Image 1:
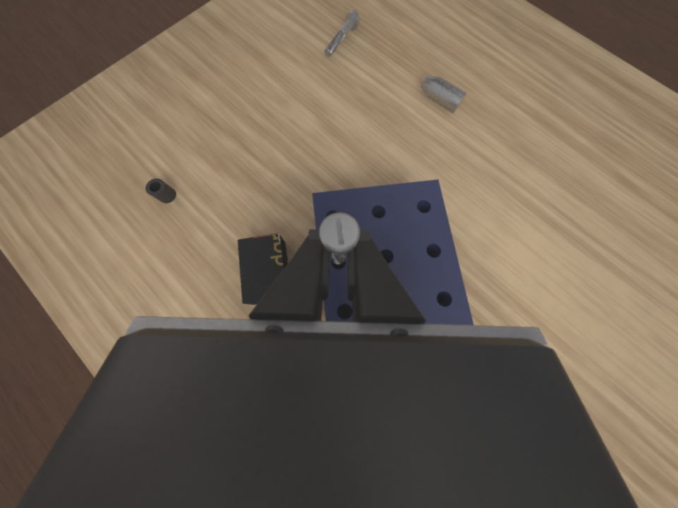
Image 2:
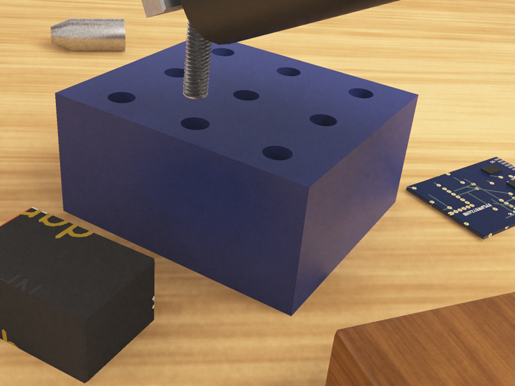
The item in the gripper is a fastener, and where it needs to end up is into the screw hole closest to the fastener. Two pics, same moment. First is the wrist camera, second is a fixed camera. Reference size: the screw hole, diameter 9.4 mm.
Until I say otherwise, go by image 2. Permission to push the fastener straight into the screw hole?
Yes. It's lined up and straight, so slide it straight in.
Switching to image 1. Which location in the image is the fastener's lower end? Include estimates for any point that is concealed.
(338, 257)
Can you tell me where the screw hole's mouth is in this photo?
(338, 262)
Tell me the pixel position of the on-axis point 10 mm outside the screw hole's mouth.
(338, 258)
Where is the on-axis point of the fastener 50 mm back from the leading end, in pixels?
(339, 234)
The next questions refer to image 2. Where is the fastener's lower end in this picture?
(195, 94)
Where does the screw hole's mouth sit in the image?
(195, 123)
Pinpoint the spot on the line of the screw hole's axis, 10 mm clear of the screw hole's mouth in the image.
(196, 94)
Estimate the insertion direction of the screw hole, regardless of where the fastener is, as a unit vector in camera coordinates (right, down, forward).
[-0.08, 0.85, 0.51]
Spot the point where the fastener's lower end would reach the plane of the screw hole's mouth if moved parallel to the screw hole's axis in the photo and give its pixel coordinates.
(194, 123)
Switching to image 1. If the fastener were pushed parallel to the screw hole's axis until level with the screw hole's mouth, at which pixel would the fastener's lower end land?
(338, 261)
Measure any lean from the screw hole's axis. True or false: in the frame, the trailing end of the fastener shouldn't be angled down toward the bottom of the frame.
True
